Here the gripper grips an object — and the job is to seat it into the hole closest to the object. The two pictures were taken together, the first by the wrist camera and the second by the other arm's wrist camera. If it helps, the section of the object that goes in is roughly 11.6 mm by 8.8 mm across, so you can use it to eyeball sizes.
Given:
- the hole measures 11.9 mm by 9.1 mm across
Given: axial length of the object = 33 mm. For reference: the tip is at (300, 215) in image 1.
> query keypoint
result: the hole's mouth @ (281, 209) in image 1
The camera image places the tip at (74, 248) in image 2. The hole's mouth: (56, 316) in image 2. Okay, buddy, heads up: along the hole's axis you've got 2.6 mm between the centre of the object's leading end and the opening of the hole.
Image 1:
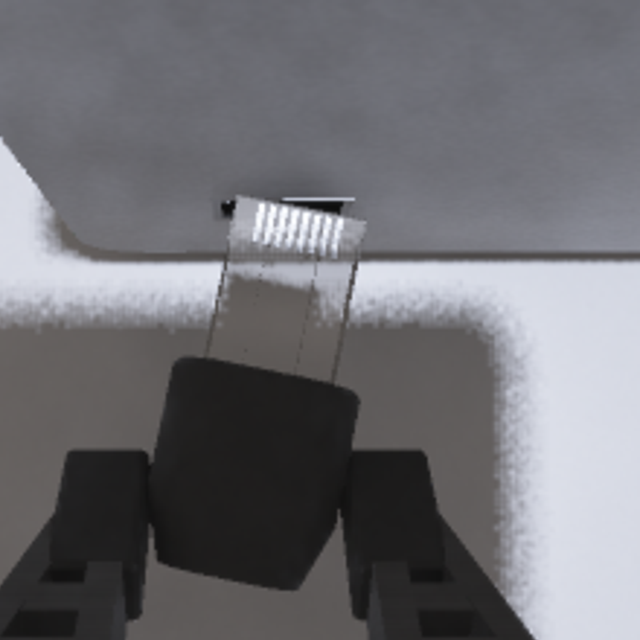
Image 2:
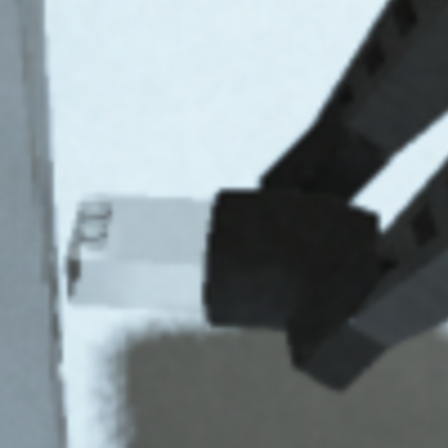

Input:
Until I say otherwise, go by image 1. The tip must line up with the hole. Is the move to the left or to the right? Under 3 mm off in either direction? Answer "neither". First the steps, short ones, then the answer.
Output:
Tip at (300, 215), hole at (281, 209)
Gap along the axis ≈ 2.6 mm
Pushed straight in, it lands at (300, 187)
Its miss has a component of 18.7 px to the right
Scale that way ≈ 10.48 px/mm
Offset = 18.7 / 10.48 = 1.8 mm
Answer: neither
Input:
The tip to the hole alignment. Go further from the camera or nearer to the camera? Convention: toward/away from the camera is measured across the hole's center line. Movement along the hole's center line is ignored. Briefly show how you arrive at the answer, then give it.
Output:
Image 1: tip at (300, 215), hole at (281, 209)
Image 2: tip at (74, 248), hole at (56, 316)
Let g be the gap along the axis, d the offset away from image 1's camera, and s the offset to the right in image 1
s ≈ 1.8 mm
In image 1 it looks 0.5 mm out along the axis: 0.97 g + 0.24 d = 0.5
In image 2 it looks -7.3 mm across the axis (down is positive): 0.73 d - 0.69 s = -7.3
Solving: g = 2.6 mm, d = -8.3 mm
Answer: further
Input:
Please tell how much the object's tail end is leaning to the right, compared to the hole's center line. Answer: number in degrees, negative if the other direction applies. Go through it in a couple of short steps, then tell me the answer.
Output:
Tip at (300, 215)
30 mm back along its center line: (234, 540)
If it were straight, that would be at (302, 547)
The difference has a component of 67.9 px to the left
At about 11.3 px/mm, that's 67.9 / 11.3 = 6.0 mm
Its tail end leans asin(6.0 / 30) = 12° that way, so its tip points to the right
Answer: -12
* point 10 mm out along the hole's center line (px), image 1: (282, 309)
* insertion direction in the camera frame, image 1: [0.00, -0.99, 0.10]
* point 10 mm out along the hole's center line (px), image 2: (145, 309)
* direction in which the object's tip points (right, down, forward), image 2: [-0.99, -0.05, 0.14]
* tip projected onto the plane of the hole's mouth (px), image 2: (51, 249)
